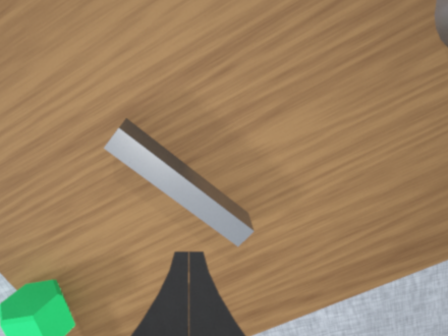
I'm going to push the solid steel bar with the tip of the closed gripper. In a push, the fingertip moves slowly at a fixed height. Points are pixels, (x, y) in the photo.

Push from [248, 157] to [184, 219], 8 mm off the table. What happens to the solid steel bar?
It slides, and turns clockwise by about 40° (seen from above).
